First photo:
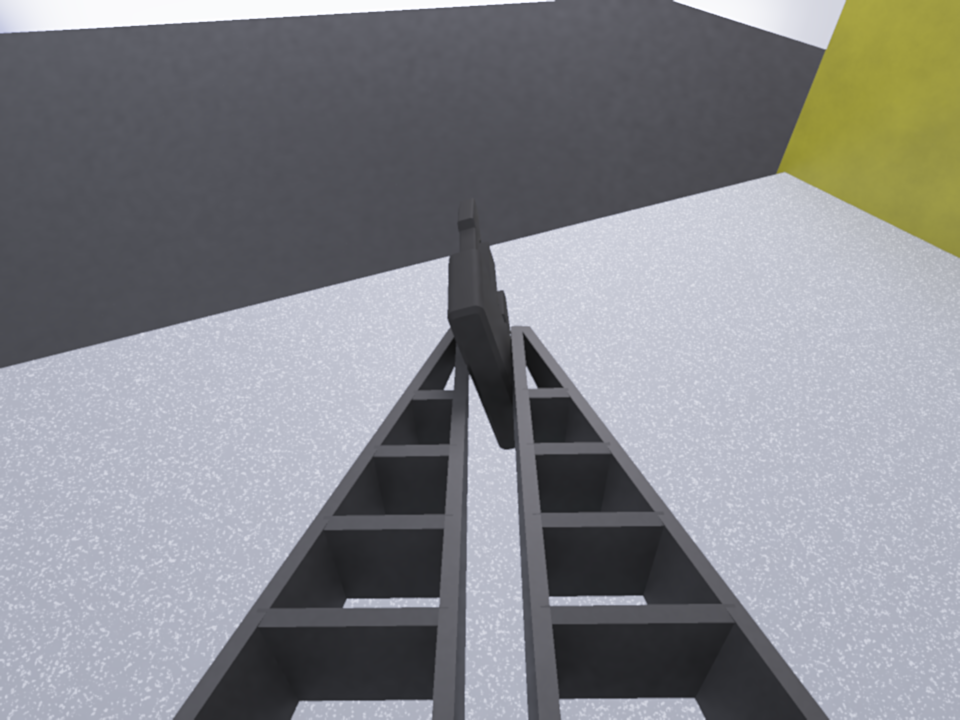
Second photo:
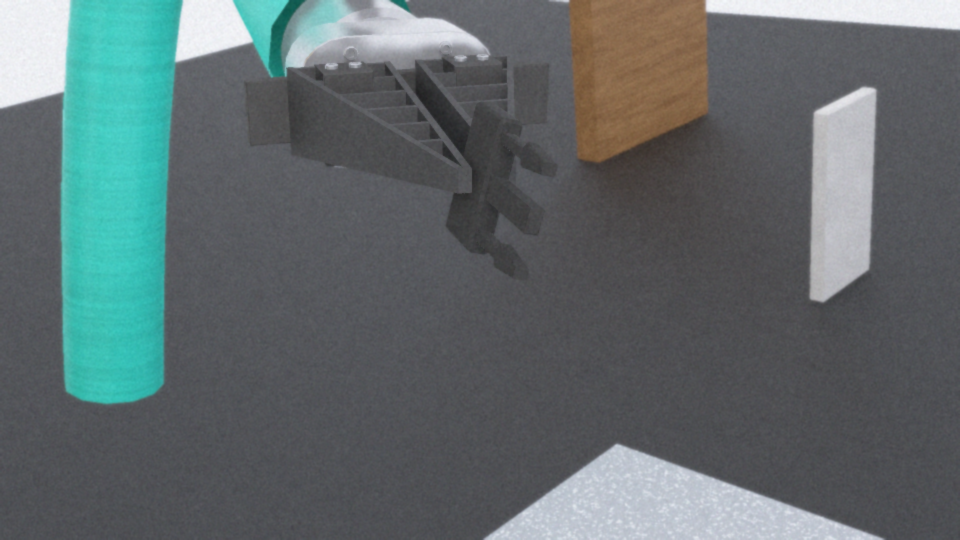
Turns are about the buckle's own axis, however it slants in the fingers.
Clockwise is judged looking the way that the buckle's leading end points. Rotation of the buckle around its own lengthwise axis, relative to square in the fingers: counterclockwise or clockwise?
Counterclockwise
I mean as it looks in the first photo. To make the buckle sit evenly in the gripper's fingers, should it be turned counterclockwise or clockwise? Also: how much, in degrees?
14.9 deg clockwise
